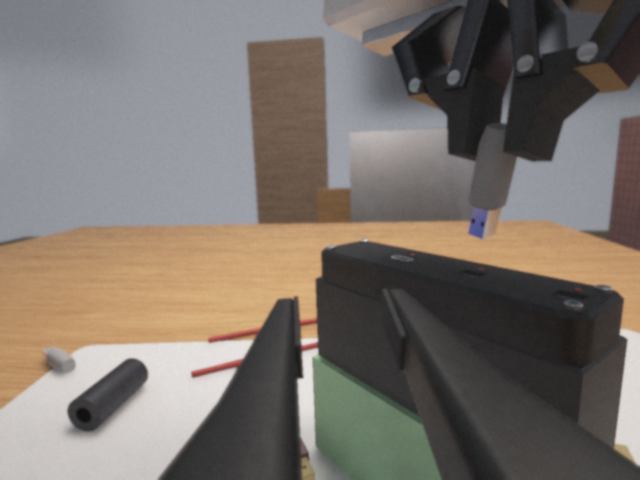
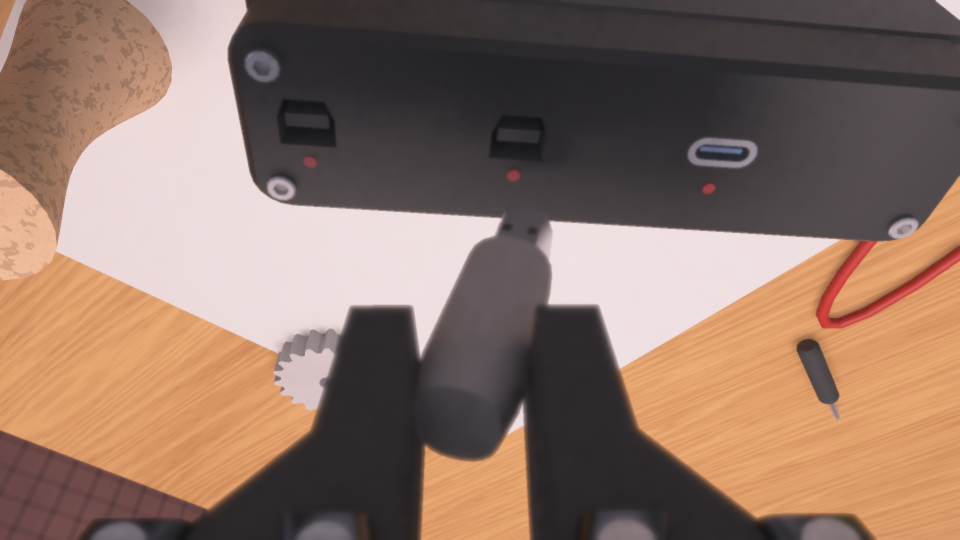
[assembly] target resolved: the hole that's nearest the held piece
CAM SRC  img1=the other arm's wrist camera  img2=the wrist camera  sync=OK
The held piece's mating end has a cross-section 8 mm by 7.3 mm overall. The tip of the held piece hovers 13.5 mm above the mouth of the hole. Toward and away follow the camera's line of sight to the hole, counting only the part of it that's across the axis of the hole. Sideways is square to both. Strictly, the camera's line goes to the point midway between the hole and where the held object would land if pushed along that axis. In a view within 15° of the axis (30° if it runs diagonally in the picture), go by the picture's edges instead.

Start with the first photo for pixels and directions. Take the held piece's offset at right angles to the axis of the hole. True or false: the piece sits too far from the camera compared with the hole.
True
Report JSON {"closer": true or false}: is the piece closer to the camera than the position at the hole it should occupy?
{"closer": false}
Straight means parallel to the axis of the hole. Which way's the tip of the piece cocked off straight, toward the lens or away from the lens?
Away
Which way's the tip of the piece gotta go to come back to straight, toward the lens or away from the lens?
Toward
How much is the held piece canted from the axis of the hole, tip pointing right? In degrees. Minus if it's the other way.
-8
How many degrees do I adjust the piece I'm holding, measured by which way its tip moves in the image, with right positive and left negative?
8°
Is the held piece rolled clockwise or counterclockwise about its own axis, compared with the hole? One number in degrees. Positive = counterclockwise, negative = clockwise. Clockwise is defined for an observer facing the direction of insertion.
5
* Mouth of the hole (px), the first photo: (470, 273)
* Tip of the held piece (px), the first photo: (480, 233)
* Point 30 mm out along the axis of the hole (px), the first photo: (473, 189)
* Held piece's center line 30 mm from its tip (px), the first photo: (497, 153)
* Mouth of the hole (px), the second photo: (518, 138)
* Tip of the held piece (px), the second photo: (525, 231)
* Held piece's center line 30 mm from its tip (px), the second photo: (476, 367)
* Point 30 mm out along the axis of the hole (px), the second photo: (531, 276)
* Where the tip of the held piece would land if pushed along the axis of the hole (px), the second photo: (520, 176)
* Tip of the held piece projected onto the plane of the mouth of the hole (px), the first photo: (478, 269)
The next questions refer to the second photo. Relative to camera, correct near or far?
Near
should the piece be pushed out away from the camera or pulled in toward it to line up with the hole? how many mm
pulled in toward the camera, 7 mm
